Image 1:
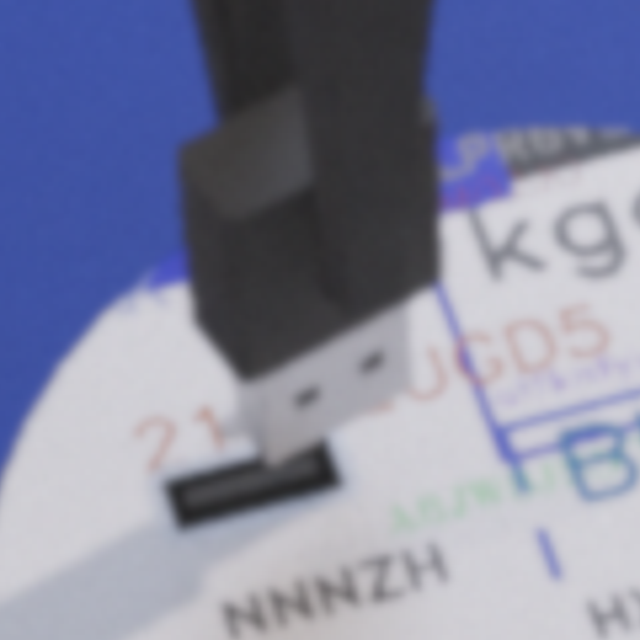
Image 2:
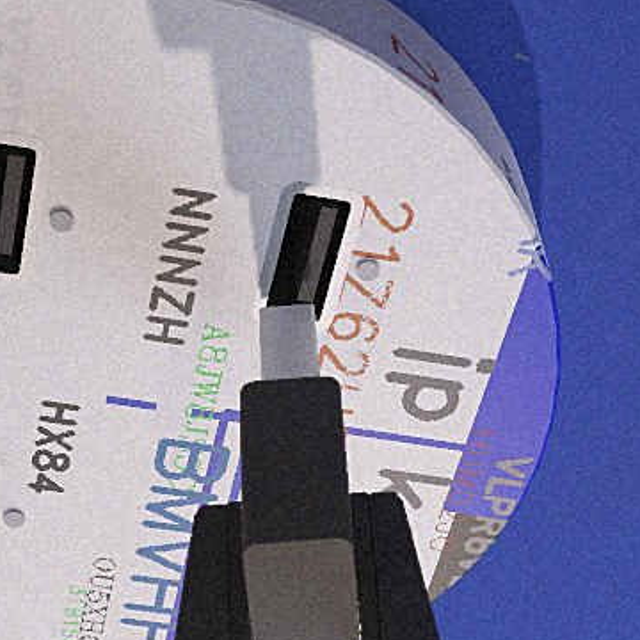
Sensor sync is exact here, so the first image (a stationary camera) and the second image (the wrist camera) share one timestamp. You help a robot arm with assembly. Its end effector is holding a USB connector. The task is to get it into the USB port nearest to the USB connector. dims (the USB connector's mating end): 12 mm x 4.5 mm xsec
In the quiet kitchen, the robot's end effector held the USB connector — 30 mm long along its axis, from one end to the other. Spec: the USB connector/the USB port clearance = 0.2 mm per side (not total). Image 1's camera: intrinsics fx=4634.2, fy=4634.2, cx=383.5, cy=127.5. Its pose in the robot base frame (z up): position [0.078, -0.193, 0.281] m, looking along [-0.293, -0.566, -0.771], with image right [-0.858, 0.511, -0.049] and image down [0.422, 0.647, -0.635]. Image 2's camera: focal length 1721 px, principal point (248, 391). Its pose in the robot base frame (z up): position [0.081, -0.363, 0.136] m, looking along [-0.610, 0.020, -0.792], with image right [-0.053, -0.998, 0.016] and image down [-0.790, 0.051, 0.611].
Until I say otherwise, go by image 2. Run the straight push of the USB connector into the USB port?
No. Twist the USB connector 17° clockwise, as seen from its rear end. Move the USB connector 2 mm right and 5 mm closer to the camera. Then guide it straight in.
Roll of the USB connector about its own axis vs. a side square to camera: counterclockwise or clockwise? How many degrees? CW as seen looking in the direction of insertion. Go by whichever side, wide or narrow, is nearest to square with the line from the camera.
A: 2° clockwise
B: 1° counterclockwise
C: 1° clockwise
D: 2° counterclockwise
D
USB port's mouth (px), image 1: (253, 484)
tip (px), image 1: (325, 407)
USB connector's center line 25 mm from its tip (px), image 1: (310, 179)
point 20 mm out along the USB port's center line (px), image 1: (231, 312)
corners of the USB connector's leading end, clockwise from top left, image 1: (234, 425), (380, 347), (415, 390), (268, 469)
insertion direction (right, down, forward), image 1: [0.05, 0.64, 0.77]
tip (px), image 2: (291, 362)
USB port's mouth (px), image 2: (307, 259)
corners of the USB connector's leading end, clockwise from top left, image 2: (258, 306), (314, 301), (323, 415), (270, 419)
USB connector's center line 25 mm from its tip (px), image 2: (302, 575)
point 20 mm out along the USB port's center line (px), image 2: (318, 405)
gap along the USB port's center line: 7 mm
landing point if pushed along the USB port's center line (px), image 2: (288, 312)
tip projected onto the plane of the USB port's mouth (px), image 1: (331, 468)
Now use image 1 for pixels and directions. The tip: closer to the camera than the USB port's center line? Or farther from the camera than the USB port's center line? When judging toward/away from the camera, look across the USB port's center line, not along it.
farther
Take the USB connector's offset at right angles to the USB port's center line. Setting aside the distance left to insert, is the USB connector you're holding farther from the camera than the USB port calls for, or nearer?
Farther
